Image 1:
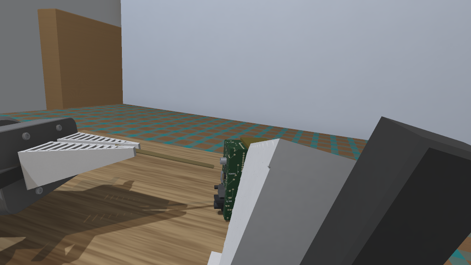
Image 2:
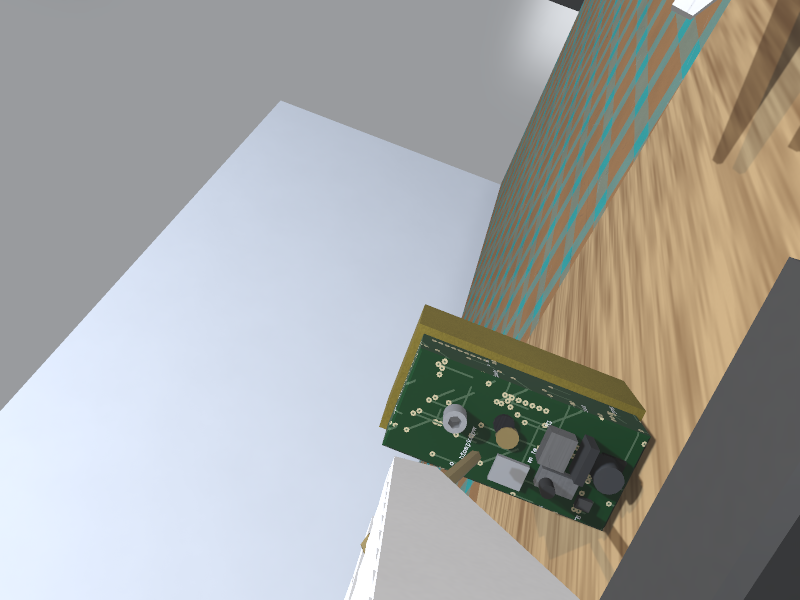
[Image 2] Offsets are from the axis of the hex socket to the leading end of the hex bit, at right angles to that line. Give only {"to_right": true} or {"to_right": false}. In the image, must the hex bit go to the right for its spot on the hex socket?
{"to_right": false}

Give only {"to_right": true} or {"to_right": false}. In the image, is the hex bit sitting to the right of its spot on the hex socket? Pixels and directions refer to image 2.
{"to_right": true}

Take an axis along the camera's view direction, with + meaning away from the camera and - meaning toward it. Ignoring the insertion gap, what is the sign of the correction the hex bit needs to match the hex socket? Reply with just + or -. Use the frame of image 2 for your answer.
-

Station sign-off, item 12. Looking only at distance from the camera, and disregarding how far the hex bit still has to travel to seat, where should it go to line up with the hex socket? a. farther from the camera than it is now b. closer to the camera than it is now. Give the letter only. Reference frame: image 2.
b

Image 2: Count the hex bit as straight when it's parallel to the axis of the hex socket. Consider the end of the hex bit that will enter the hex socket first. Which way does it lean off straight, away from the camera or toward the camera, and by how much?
Away from the camera, 18°

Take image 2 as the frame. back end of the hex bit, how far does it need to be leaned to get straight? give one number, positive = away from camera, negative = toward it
+18°

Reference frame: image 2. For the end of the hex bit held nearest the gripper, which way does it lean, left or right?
left

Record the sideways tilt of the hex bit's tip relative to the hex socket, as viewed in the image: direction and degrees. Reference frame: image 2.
Right, 10°

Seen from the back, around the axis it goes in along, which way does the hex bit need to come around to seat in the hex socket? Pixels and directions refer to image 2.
Counterclockwise

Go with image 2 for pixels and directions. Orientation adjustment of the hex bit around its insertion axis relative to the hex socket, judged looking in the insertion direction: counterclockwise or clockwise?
counterclockwise

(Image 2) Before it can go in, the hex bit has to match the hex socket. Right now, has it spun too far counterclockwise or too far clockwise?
clockwise
